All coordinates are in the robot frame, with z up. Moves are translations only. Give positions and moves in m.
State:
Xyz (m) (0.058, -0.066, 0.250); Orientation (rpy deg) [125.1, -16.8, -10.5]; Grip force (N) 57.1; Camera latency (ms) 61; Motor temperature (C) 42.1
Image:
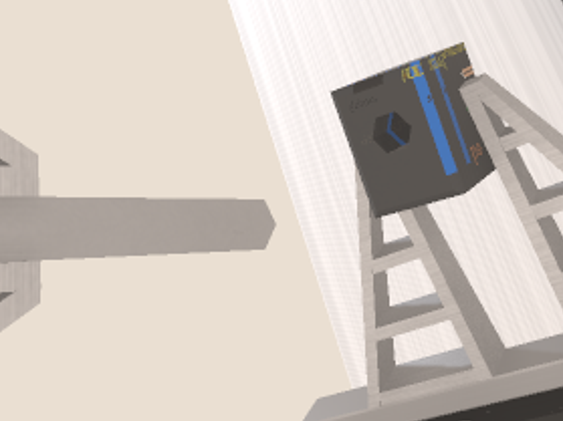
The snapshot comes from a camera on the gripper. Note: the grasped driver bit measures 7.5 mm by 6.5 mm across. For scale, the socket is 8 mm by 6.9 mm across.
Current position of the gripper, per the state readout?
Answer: (0.058, -0.066, 0.250)

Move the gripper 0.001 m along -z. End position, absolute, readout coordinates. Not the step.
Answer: (0.058, -0.066, 0.249)
